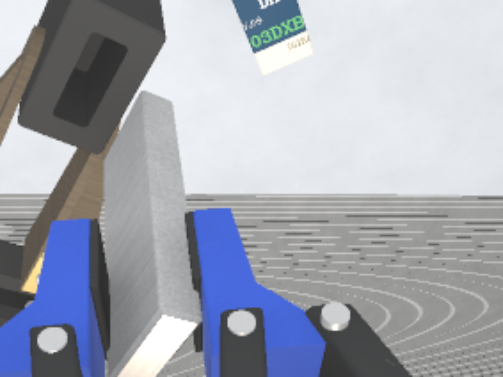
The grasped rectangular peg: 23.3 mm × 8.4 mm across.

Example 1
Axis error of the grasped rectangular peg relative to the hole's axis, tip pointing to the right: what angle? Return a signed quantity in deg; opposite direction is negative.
0
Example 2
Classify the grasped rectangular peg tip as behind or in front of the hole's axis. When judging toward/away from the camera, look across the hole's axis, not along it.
behind
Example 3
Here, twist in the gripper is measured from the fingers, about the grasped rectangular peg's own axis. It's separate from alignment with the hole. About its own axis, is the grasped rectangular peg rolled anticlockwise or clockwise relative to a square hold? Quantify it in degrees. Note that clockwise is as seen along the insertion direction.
29° clockwise
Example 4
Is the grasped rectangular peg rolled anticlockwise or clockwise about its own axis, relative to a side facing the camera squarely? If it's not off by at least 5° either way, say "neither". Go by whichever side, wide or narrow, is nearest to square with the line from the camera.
clockwise
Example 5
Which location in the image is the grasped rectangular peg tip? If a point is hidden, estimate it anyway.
[137, 131]
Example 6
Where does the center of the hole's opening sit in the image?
[89, 82]
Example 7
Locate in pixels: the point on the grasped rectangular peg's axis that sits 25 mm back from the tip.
[142, 199]
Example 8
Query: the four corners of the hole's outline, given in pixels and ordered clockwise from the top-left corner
[92, 30], [129, 47], [86, 128], [51, 115]
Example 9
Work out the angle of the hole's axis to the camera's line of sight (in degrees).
32
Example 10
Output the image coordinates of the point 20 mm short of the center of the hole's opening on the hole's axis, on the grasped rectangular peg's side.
[88, 135]
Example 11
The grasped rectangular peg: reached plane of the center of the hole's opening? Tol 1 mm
yes
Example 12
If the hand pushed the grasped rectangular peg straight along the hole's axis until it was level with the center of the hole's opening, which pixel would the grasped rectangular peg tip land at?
[137, 131]
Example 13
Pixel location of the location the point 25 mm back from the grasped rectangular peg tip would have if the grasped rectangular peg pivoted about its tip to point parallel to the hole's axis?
[142, 199]
